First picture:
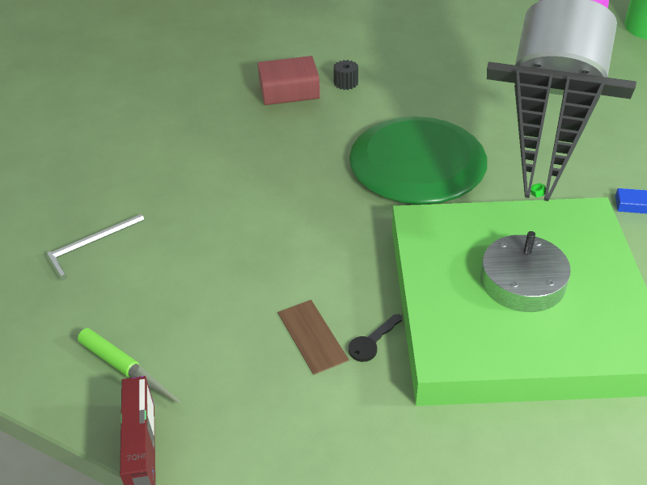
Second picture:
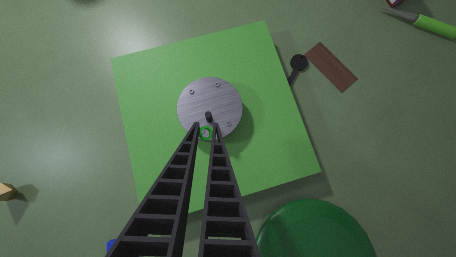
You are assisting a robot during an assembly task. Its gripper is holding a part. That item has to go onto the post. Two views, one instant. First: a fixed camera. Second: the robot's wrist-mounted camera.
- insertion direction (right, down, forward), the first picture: [0.02, 0.71, 0.70]
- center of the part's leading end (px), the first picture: (538, 193)
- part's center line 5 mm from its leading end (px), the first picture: (537, 187)
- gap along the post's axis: 21.8 mm
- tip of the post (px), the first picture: (531, 233)
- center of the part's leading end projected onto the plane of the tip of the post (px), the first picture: (534, 215)
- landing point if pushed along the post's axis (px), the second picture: (207, 138)
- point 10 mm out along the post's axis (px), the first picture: (533, 223)
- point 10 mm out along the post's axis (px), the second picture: (207, 111)
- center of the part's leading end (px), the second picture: (204, 133)
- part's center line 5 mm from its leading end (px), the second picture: (206, 132)

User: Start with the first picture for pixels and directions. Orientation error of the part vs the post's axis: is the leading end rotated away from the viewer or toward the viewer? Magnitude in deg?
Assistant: 0°

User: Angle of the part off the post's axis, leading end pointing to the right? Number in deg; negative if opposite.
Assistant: 17
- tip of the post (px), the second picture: (208, 114)

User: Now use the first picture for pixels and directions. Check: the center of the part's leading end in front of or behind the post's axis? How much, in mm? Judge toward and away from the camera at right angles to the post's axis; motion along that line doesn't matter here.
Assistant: behind, 20.6 mm
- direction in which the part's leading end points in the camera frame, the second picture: [-0.31, 0.17, 0.94]
